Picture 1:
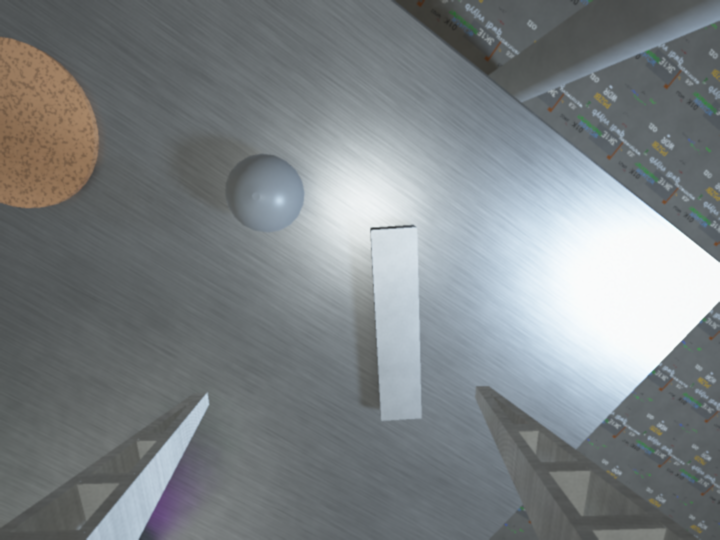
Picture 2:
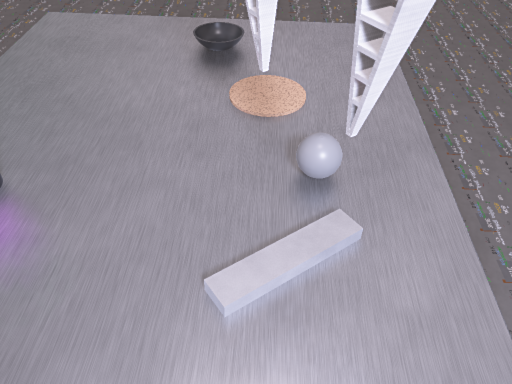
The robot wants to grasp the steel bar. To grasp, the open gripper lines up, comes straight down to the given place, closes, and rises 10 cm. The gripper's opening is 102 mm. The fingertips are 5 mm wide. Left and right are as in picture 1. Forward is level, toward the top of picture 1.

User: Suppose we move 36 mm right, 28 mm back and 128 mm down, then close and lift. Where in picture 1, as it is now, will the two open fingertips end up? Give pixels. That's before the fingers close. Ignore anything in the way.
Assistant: (327, 329) and (467, 326)

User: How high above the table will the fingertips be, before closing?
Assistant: 8 mm

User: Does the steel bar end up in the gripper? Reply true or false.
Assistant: true
